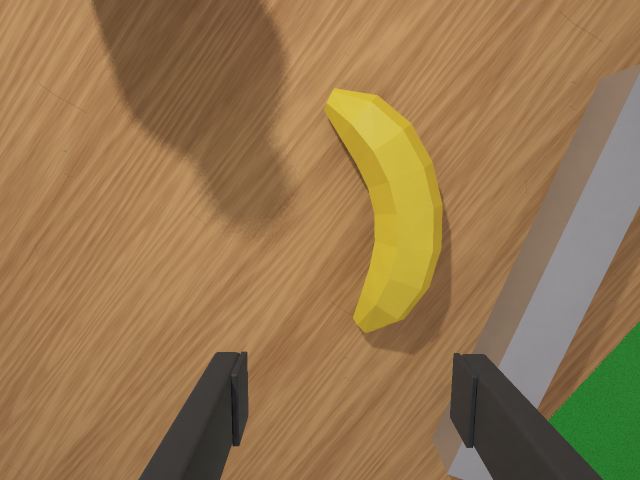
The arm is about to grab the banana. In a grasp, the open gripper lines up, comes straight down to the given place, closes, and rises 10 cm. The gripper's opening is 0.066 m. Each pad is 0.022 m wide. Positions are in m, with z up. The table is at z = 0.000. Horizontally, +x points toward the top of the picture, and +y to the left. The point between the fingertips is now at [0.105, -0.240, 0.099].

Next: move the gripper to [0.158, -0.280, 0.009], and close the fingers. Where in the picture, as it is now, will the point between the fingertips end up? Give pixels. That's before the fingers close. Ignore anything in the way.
[414, 205]

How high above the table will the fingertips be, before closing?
0.009 m

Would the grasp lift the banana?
Yes.

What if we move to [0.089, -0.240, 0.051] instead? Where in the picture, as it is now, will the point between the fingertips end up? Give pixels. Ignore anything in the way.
[341, 364]

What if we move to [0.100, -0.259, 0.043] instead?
[380, 335]

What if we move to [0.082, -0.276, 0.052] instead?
[422, 379]

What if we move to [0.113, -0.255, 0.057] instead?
[378, 317]

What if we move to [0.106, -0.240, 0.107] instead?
[351, 396]
